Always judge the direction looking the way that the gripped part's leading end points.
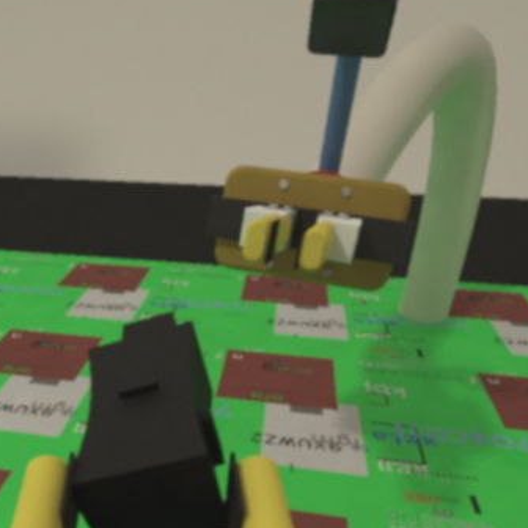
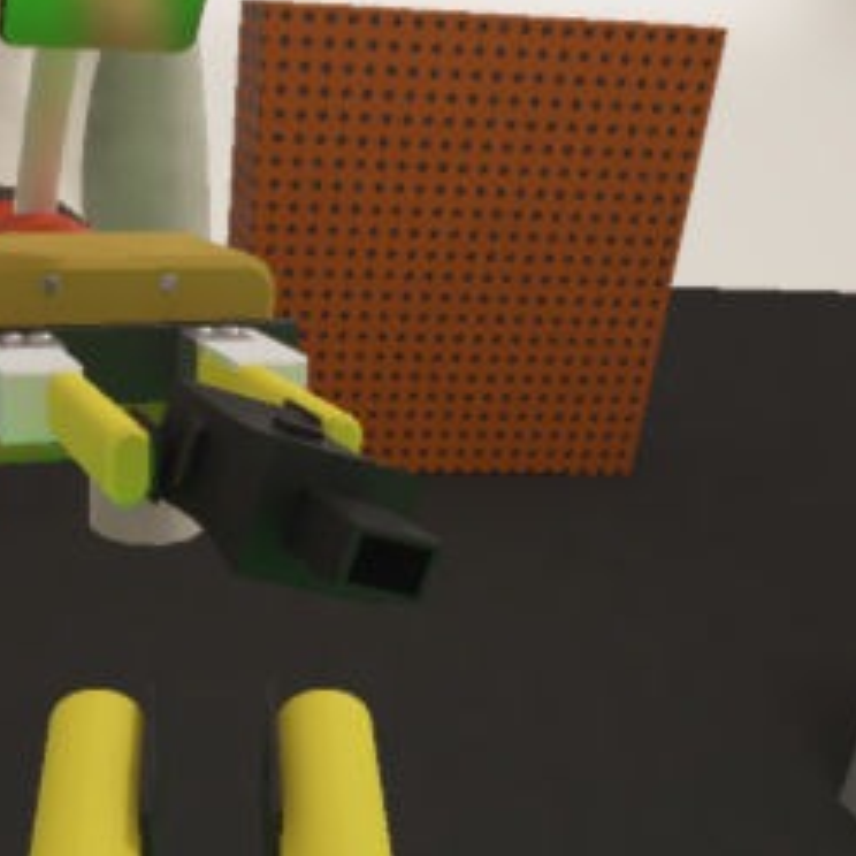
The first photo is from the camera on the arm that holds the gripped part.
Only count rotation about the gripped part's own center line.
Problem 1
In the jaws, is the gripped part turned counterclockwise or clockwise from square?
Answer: Counterclockwise
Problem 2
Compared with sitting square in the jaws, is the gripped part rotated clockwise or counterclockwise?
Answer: Counterclockwise
